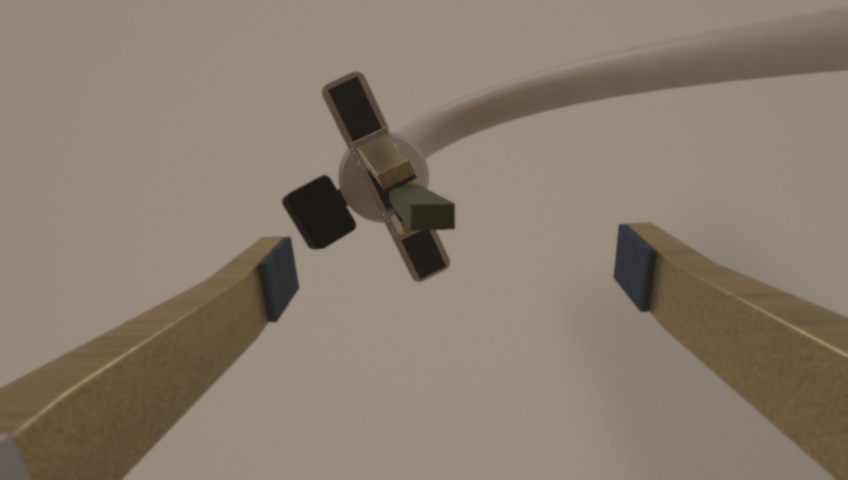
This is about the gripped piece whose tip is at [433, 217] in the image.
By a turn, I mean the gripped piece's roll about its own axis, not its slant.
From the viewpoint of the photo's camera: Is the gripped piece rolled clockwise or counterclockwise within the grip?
Clockwise
